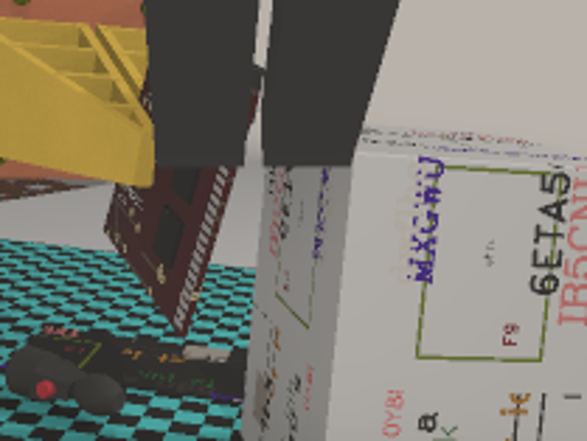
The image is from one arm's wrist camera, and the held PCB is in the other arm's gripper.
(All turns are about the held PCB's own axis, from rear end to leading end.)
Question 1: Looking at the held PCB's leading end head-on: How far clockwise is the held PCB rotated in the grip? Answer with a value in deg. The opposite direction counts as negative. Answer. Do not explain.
4.5
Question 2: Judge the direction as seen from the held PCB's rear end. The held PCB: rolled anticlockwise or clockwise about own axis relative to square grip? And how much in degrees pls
Anticlockwise, 4.5°
